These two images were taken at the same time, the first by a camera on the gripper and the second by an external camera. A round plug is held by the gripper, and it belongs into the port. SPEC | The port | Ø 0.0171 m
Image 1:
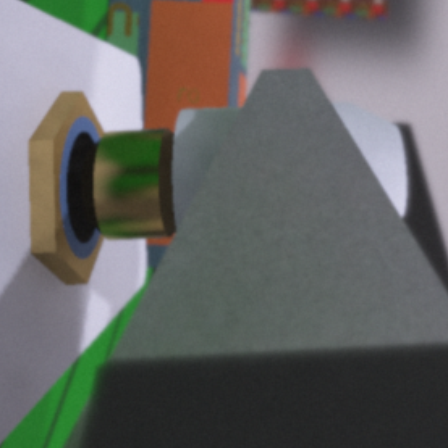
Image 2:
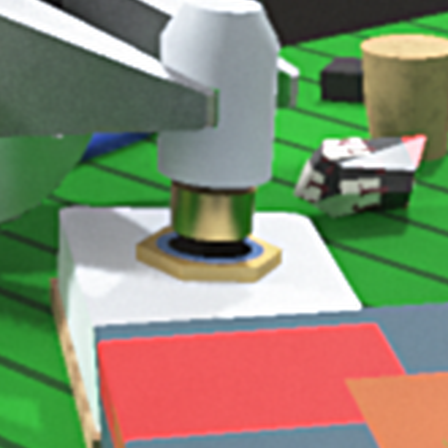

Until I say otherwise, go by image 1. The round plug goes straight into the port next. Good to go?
Yes. It's lined up and straight, so slide it straight in.
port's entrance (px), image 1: [85, 186]
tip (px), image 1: [94, 185]
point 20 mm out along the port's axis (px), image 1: [216, 180]
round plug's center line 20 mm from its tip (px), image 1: [225, 179]
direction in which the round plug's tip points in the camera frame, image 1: [-1.00, 0.04, -0.05]
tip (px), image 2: [210, 239]
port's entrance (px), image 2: [210, 246]
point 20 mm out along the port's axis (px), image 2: [215, 148]
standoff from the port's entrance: 1.3 mm
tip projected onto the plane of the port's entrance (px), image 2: [210, 246]
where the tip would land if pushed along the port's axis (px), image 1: [85, 186]
